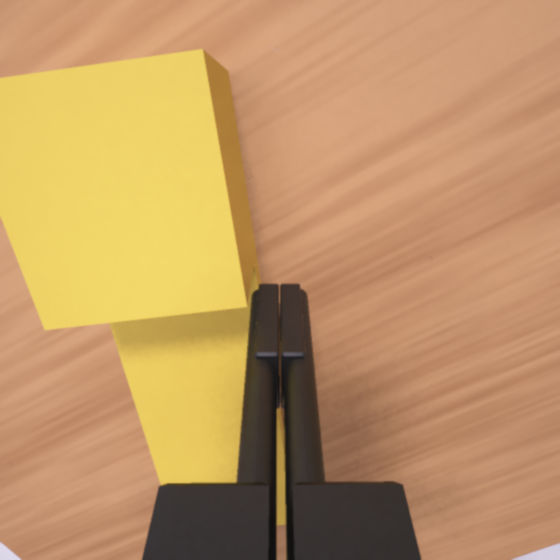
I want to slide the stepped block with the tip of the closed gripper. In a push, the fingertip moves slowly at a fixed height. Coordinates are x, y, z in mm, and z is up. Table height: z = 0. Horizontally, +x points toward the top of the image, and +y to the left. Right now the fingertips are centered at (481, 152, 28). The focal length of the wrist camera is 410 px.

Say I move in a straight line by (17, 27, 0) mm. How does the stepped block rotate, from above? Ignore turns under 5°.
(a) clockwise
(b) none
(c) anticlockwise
c

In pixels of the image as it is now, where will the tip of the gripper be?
(177, 253)

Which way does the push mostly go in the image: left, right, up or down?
left
